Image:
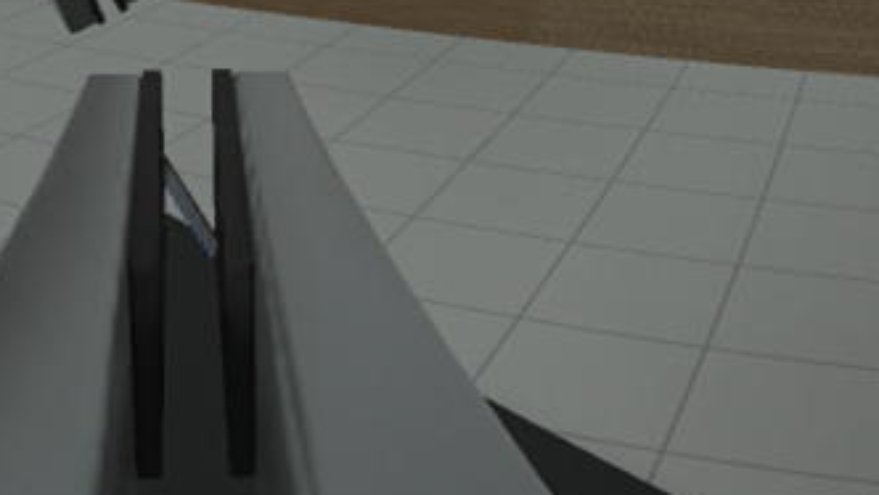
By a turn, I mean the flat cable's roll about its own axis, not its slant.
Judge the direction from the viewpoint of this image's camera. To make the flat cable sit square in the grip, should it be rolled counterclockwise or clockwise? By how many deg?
30° clockwise
